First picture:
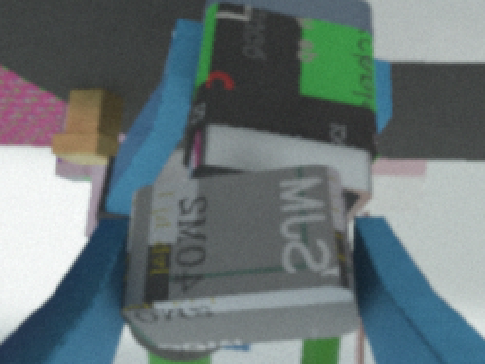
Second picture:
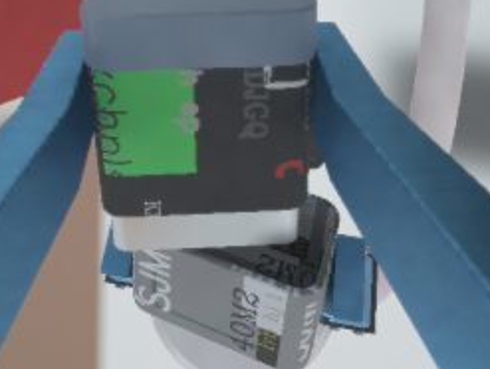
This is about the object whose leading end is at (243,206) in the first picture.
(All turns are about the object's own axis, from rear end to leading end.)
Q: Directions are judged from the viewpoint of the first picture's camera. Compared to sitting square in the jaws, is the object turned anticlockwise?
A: Yes
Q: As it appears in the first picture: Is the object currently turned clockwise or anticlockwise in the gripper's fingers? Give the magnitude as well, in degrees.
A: Anticlockwise, 12 degrees
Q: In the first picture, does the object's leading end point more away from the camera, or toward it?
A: Away
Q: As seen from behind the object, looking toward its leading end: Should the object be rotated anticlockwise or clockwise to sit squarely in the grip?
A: Clockwise
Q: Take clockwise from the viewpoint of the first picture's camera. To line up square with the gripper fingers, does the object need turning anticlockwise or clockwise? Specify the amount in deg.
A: Clockwise, 12 degrees
